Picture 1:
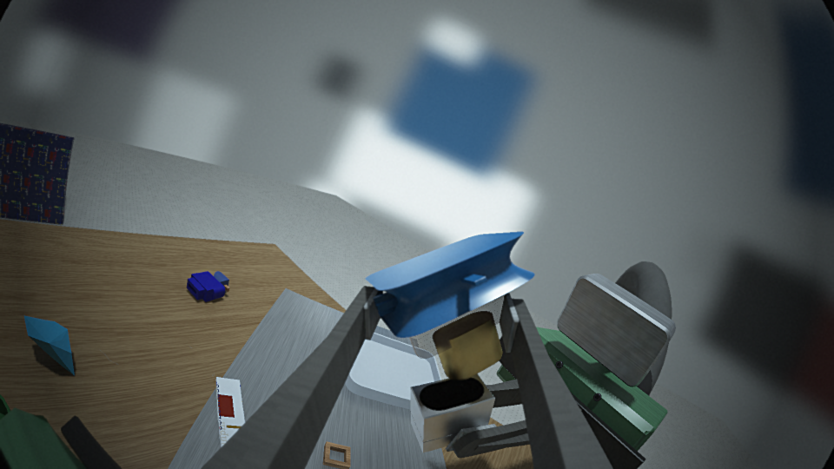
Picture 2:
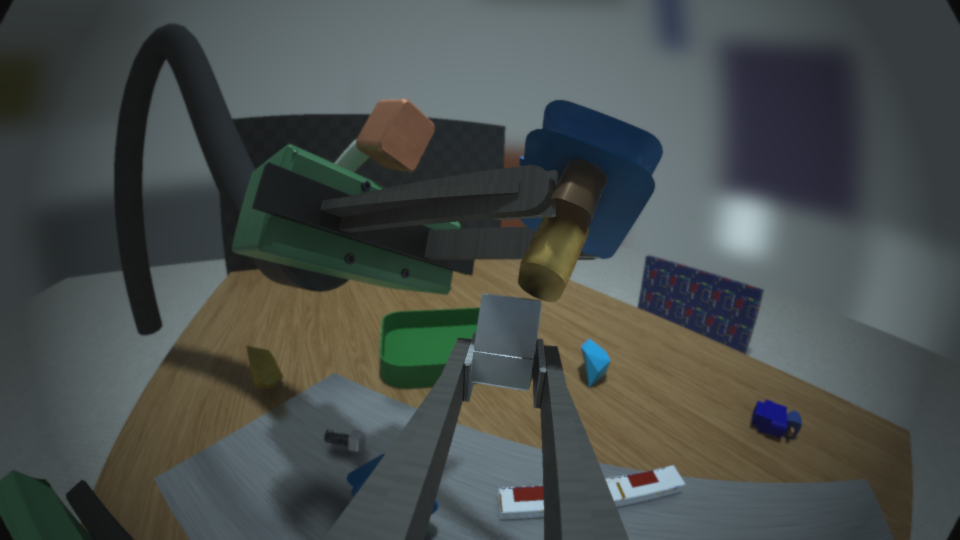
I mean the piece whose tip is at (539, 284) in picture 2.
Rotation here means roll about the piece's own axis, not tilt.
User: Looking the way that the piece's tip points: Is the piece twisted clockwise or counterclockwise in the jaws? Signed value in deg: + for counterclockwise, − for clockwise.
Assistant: 26
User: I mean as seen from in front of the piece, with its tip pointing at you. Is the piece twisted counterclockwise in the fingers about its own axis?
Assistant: no
